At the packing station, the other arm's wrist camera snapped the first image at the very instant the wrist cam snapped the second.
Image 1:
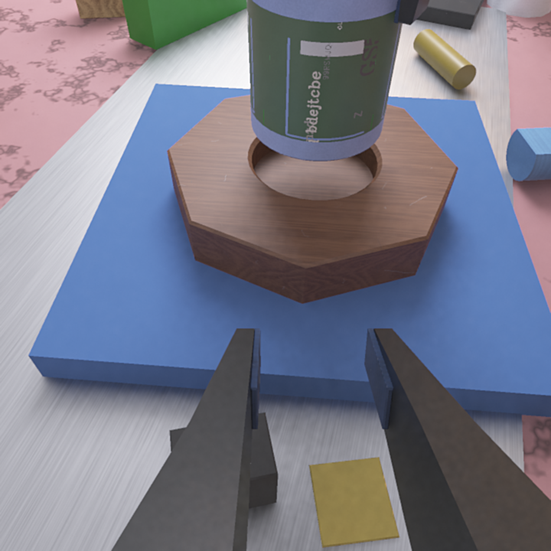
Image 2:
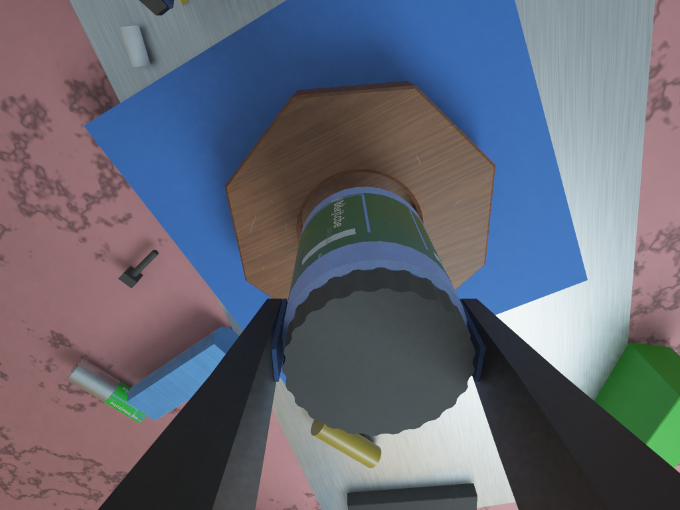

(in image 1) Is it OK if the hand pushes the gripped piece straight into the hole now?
Yes. It's lined up and straight, so push it straight in.

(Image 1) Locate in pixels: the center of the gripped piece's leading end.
(316,124)

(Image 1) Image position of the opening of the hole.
(314,155)

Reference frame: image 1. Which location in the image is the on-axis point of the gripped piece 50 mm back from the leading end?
(324,15)

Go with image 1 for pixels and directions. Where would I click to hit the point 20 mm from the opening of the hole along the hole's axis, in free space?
(317,121)

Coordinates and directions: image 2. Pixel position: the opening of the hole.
(359,231)

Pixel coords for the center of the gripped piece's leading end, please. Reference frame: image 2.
(362,245)

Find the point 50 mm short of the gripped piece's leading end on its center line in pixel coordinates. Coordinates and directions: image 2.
(369,302)

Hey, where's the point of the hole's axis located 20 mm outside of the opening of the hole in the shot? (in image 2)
(361,248)

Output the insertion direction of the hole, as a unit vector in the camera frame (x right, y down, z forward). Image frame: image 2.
[0.00, -0.47, 0.88]

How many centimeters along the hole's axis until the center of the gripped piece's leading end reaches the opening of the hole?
1.8 cm

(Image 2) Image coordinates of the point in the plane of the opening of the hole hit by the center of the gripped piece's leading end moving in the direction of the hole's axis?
(360,230)

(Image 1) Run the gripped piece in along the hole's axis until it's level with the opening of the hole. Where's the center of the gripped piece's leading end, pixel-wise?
(313,156)
